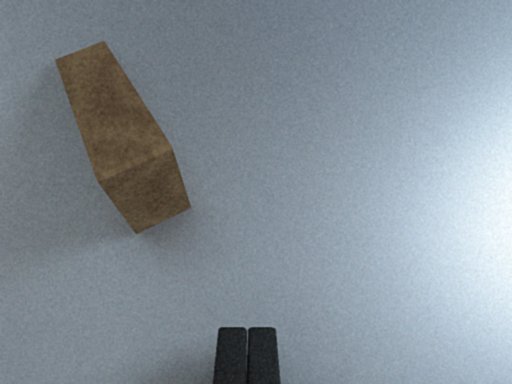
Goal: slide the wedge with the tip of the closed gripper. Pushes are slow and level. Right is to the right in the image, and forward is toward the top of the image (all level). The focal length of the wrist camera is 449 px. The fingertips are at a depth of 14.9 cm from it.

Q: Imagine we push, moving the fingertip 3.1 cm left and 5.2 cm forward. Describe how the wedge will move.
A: It slides along with almost no turn.

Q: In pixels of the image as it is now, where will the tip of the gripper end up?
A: (166, 204)

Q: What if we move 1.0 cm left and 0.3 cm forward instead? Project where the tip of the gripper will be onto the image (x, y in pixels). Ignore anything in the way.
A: (217, 341)

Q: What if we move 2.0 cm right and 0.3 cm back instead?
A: (307, 360)

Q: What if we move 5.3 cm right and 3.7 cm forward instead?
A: (391, 243)
